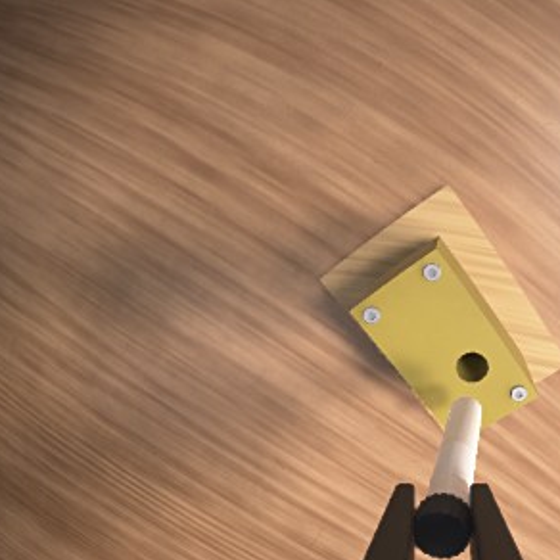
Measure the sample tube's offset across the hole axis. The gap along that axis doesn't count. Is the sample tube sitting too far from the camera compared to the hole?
Yes
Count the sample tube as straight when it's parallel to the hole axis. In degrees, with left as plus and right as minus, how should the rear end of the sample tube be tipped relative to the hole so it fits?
-6°
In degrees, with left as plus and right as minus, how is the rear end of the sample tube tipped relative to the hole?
+6°
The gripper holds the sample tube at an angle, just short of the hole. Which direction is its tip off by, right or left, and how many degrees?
Right, 6 degrees
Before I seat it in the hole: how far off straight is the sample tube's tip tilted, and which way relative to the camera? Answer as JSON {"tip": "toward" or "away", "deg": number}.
{"tip": "away", "deg": 3}
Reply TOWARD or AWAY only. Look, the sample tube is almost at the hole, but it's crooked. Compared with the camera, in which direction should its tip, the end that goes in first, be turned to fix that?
TOWARD
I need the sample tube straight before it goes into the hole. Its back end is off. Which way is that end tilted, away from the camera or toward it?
Toward the camera.
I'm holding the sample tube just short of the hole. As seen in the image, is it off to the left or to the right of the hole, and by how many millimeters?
To the left, 3 mm
